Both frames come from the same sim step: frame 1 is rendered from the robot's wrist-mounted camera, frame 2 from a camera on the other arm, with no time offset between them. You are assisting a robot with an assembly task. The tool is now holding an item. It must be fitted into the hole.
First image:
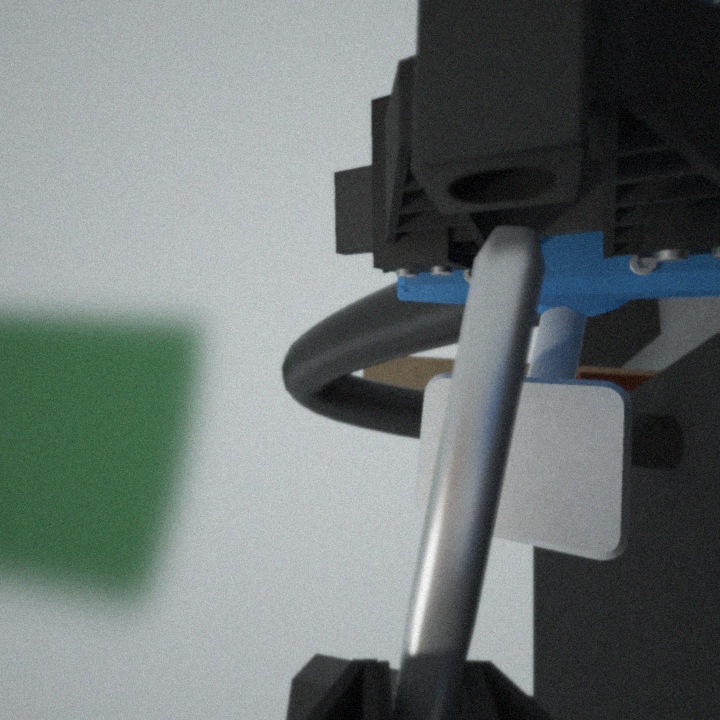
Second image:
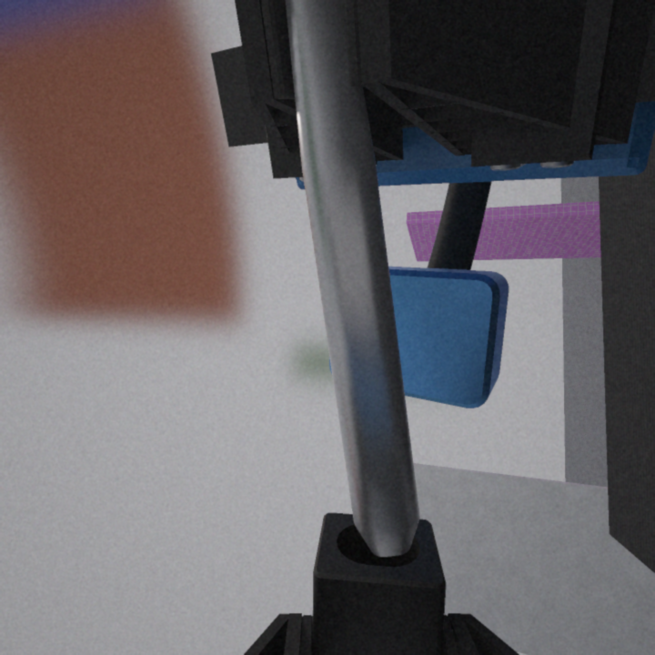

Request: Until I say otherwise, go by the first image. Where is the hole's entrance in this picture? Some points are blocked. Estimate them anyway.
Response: (499, 187)
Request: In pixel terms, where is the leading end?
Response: (515, 230)
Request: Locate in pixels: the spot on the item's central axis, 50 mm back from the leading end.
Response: (436, 637)
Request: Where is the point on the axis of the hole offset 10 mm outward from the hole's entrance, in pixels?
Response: (497, 277)
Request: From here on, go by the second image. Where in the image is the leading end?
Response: (390, 546)
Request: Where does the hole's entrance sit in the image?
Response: (377, 543)
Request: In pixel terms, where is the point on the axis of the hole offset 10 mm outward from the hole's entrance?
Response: (380, 475)
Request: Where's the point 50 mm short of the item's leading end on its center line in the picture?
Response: (334, 132)
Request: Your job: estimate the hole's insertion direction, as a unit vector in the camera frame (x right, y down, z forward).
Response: [-0.01, 0.99, 0.13]
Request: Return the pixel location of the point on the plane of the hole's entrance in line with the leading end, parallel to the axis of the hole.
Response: (389, 571)
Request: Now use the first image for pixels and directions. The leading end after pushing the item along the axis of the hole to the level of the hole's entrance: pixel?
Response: (516, 203)
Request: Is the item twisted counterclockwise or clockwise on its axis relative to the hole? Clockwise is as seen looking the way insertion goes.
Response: Counterclockwise
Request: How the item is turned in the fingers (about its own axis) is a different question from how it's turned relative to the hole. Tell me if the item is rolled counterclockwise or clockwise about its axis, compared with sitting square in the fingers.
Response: Counterclockwise
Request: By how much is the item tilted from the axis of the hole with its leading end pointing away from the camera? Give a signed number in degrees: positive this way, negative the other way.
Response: -1
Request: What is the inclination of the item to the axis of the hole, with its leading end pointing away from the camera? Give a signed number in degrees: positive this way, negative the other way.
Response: -1
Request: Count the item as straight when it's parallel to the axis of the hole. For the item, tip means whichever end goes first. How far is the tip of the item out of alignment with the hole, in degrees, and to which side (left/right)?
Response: 9 degrees, right
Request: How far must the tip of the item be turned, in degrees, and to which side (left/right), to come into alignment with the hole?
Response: 9 degrees, left
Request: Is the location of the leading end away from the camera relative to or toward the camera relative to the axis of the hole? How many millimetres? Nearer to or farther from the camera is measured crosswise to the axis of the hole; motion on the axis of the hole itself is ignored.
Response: Away, 5.1 mm
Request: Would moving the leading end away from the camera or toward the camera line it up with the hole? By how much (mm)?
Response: Toward, 5.1 mm
